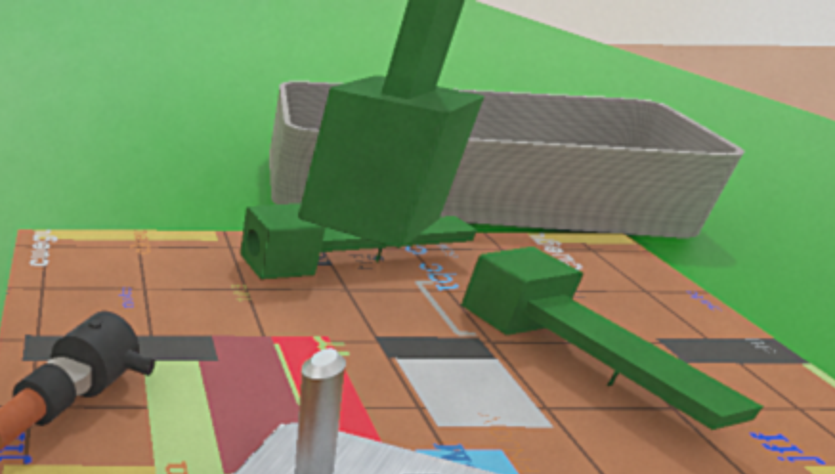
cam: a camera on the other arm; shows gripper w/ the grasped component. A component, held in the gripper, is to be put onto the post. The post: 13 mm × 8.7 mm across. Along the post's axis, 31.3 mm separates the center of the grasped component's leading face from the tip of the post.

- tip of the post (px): [324, 357]
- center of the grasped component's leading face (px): [369, 218]
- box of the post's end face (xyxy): [311, 349, 337, 366]
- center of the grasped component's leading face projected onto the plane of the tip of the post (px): [353, 363]

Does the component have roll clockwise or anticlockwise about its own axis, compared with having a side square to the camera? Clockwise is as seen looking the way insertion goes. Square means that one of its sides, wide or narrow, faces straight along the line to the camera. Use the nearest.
clockwise

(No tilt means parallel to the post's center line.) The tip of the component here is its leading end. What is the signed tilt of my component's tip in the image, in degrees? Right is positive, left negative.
-11°

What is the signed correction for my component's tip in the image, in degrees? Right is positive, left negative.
11°

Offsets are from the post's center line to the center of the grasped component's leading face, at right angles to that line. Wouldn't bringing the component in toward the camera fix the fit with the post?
No

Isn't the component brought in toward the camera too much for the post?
Yes
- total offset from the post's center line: 0.65 cm
